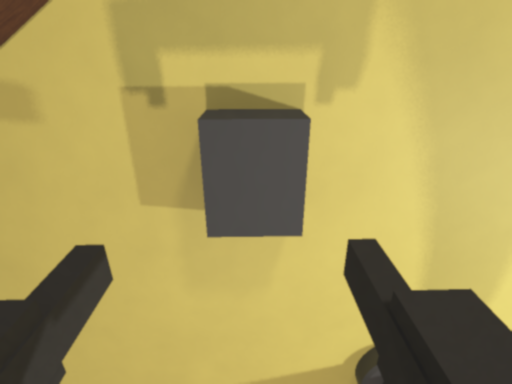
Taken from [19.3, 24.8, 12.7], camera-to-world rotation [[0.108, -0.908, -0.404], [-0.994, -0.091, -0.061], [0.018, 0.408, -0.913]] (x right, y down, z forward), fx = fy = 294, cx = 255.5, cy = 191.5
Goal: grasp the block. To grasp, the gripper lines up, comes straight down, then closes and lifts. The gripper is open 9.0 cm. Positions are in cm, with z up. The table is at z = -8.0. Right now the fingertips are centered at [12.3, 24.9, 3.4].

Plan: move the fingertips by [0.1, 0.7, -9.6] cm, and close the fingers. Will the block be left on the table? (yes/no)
yes

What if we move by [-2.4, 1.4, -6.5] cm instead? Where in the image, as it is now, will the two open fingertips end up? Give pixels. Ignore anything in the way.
[136, 224] and [282, 221]

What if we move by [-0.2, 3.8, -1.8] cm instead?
[38, 232] and [246, 228]
